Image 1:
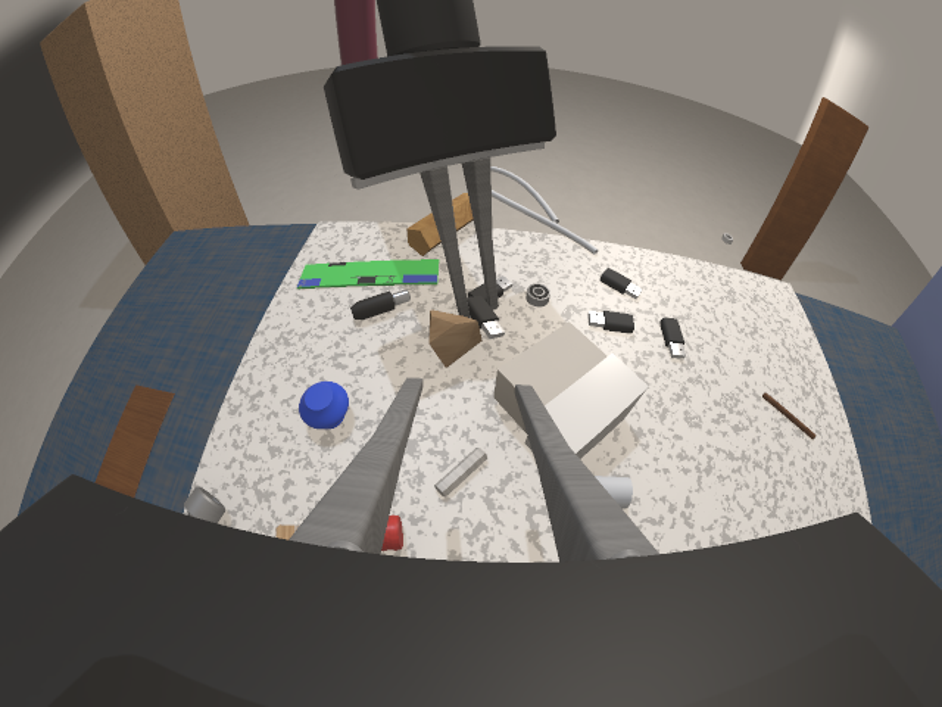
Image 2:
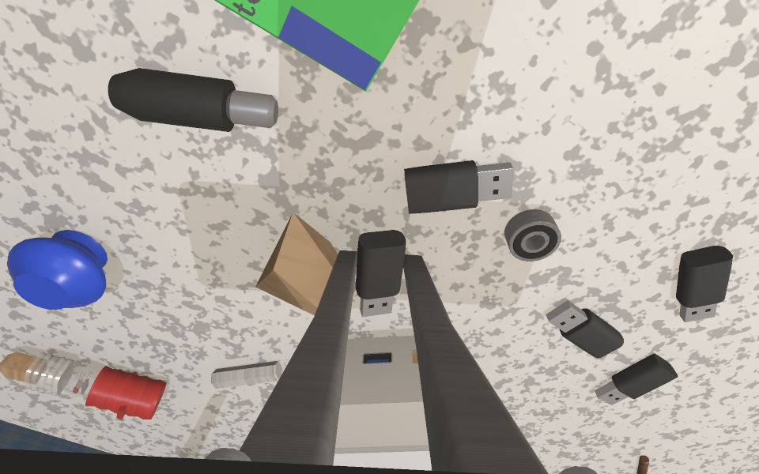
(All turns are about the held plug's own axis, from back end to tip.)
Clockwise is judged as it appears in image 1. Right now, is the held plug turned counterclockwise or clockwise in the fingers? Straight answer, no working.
Clockwise
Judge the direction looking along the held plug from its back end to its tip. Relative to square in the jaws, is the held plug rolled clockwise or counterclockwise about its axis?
Counterclockwise
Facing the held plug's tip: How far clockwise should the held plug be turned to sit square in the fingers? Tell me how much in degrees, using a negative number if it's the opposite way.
-15
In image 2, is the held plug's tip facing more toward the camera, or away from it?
Away
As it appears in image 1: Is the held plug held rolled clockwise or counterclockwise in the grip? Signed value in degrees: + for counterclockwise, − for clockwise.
-15
